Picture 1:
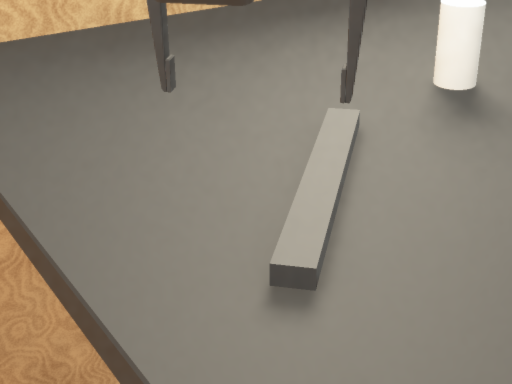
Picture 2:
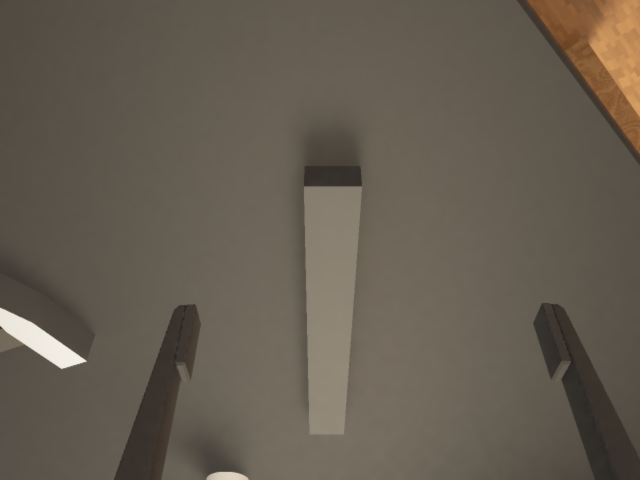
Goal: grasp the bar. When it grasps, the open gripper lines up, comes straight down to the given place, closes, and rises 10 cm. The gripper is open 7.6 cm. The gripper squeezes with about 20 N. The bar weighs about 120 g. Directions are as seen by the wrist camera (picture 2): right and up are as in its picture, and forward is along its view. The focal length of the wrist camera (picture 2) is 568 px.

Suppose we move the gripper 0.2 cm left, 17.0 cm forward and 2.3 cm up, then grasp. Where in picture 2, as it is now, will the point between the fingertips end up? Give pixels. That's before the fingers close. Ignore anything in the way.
(336, 227)

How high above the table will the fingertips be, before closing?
2.1 cm

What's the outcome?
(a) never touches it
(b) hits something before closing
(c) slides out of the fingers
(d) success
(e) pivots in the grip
a

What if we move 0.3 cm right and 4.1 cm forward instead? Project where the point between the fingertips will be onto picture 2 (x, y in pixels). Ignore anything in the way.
(364, 295)

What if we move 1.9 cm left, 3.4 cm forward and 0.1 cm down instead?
(290, 302)

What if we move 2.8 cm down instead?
(367, 437)

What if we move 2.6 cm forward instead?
(359, 300)

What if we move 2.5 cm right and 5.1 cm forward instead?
(434, 293)

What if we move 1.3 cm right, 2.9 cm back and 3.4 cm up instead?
(456, 141)

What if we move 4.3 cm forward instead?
(354, 294)
